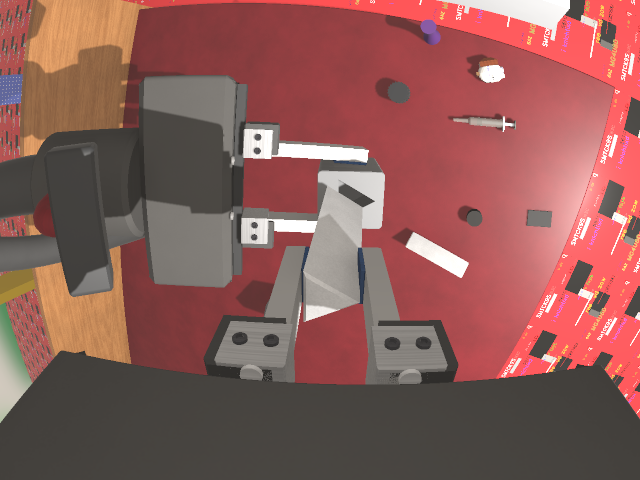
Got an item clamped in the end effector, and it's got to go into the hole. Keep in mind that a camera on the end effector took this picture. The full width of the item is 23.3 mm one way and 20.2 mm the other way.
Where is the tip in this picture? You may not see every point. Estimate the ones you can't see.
[338, 204]

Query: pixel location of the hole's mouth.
[350, 200]

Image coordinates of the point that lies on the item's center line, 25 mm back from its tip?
[335, 223]

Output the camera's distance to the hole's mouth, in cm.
20.4 cm

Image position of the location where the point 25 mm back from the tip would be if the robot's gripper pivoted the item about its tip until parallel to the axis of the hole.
[339, 219]

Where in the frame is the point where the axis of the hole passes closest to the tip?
[350, 201]

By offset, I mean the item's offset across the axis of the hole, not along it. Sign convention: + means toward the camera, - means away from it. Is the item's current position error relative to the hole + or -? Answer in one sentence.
The error is -.

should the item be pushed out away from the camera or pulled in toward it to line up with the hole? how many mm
pulled in toward the camera, 1.4 mm

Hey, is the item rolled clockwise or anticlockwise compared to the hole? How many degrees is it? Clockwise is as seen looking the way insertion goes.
1.3° clockwise

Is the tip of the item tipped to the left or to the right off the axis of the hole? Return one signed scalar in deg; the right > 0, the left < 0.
4.7

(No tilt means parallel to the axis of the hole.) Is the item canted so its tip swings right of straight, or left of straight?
Right

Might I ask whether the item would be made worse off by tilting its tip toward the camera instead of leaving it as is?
Yes

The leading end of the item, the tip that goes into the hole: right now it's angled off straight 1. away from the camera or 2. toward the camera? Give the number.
2
